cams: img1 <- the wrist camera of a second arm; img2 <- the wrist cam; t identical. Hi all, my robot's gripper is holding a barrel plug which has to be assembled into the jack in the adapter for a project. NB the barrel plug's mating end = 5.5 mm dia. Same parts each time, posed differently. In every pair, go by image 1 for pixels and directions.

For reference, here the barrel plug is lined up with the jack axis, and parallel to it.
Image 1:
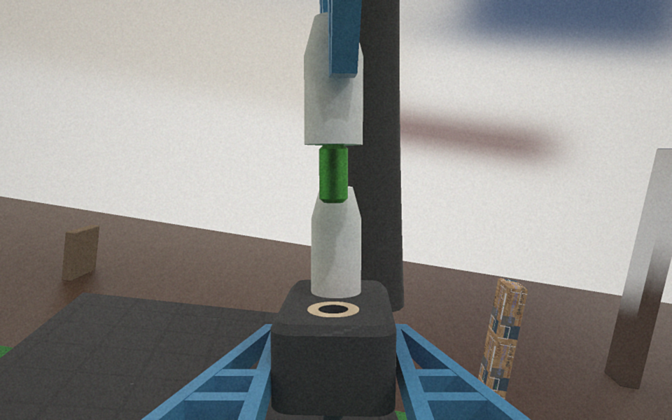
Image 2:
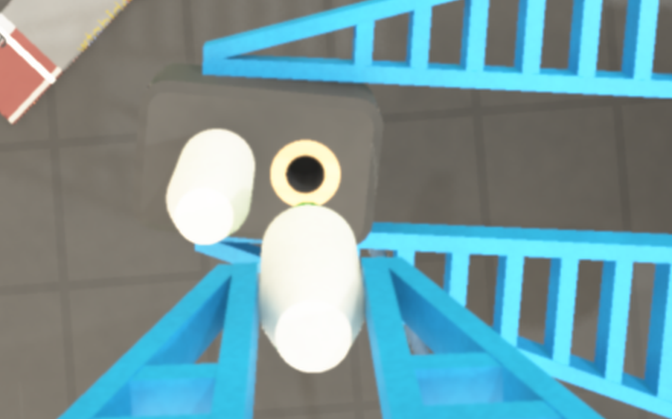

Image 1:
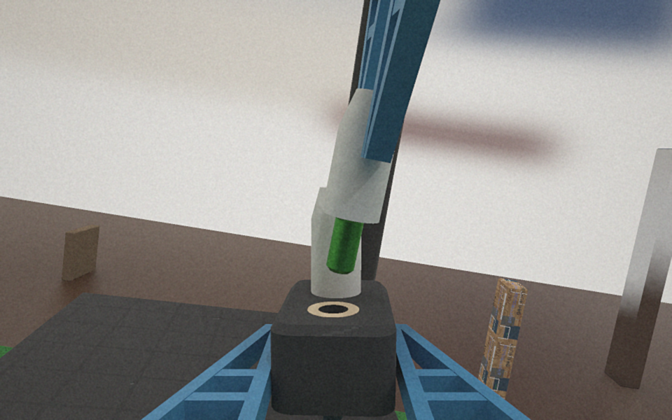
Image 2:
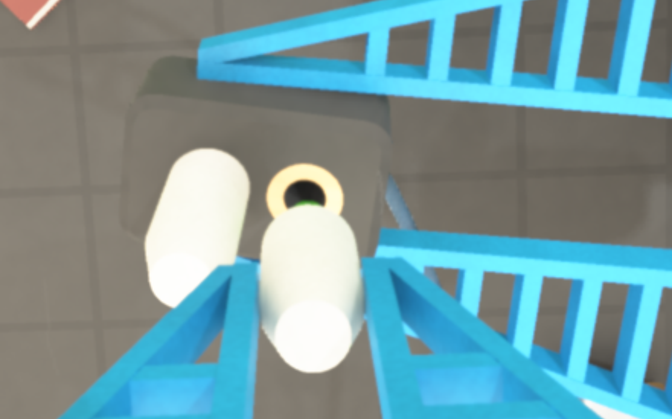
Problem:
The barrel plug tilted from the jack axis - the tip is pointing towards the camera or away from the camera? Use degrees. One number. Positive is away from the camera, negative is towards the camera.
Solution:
3
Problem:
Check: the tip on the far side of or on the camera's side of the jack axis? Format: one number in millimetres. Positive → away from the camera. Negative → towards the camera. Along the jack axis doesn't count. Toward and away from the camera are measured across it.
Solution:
-0.7
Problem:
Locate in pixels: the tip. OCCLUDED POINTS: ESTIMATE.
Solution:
[339, 271]

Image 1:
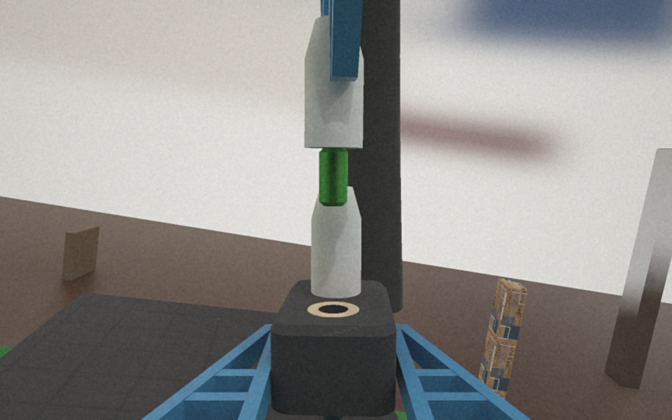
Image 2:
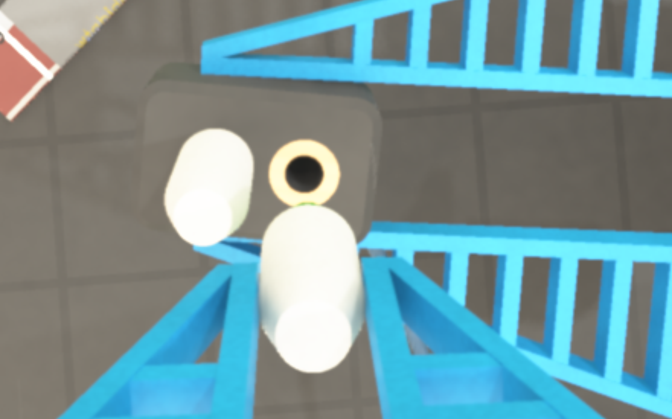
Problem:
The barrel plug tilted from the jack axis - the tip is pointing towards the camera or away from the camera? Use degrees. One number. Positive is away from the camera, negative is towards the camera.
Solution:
0
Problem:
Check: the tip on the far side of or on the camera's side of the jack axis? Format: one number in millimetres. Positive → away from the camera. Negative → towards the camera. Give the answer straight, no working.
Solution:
-0.2
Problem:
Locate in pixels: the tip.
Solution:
[333, 205]
